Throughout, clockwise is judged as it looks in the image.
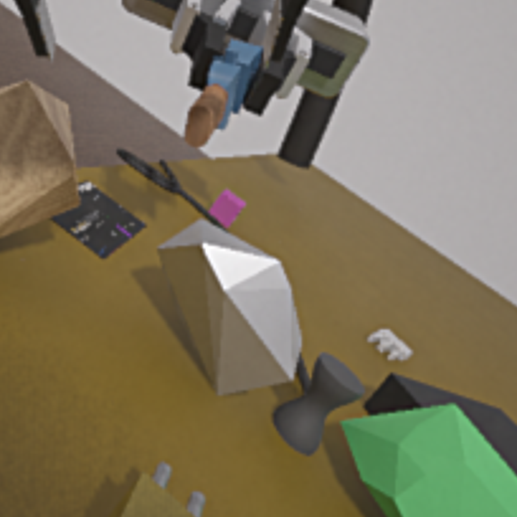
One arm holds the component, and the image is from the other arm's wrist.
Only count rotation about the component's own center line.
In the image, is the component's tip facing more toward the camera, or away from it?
toward
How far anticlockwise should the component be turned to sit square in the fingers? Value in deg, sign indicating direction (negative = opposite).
-13.2
